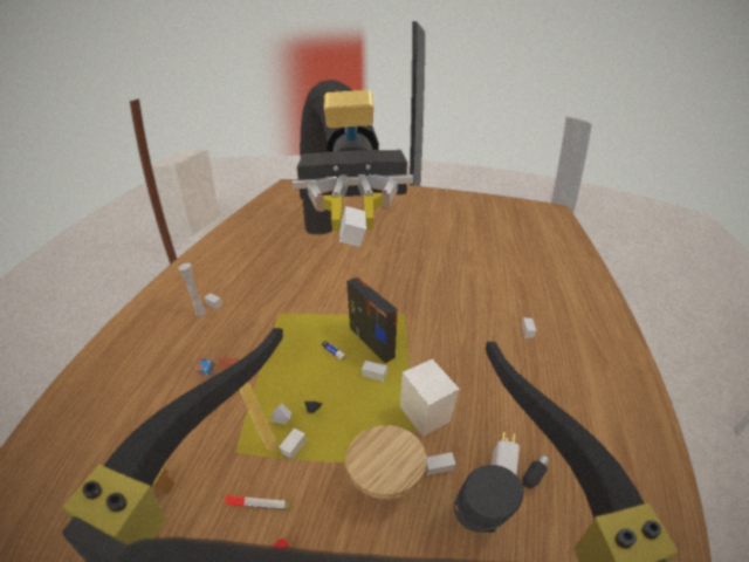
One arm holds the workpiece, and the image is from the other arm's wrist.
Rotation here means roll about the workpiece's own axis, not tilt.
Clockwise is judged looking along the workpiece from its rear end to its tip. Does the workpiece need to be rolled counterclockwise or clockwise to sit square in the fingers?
clockwise
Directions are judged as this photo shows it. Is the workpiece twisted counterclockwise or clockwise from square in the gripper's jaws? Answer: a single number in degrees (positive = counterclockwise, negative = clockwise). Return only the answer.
-20
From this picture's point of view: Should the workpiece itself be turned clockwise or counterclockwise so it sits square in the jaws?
counterclockwise
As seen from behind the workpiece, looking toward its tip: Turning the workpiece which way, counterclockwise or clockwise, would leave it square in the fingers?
clockwise
